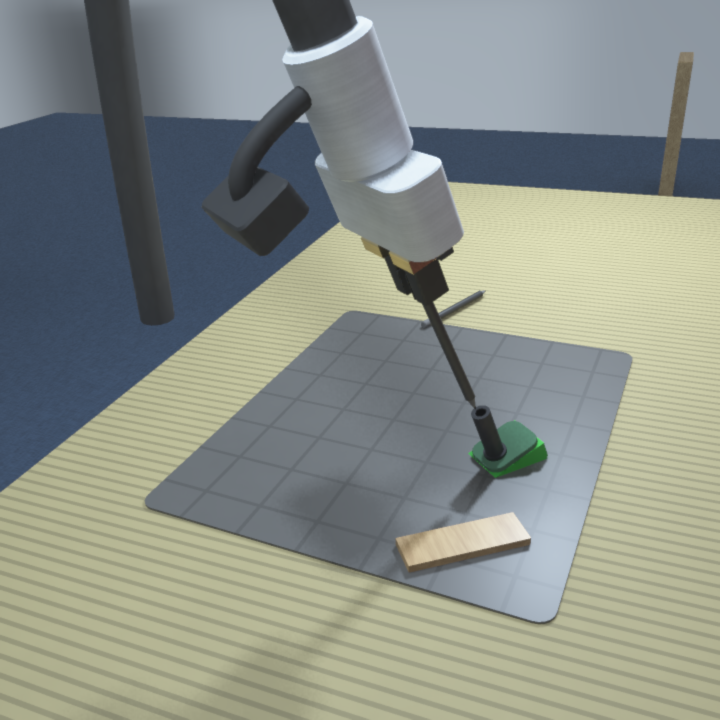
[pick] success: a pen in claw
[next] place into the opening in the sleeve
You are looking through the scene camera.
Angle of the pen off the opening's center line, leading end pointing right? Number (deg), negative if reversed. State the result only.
3

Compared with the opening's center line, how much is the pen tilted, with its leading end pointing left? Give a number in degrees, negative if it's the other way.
-3

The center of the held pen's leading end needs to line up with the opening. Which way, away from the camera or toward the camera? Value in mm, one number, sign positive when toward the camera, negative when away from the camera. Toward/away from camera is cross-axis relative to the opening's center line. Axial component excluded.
-2

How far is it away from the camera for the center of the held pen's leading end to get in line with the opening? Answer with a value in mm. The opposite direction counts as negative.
2

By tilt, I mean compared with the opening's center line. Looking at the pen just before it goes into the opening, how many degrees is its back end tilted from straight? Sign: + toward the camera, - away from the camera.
-7°

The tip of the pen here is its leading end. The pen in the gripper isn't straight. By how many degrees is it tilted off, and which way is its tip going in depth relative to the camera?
7°, tip toward the camera
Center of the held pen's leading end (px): (475, 409)
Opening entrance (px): (480, 412)
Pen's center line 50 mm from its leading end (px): (452, 358)
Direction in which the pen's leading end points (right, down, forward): [0.41, 0.78, 0.47]
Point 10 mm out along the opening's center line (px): (477, 403)
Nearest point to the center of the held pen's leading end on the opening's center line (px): (478, 406)
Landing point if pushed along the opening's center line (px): (477, 414)
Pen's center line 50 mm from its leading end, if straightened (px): (457, 361)
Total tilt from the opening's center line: 7°
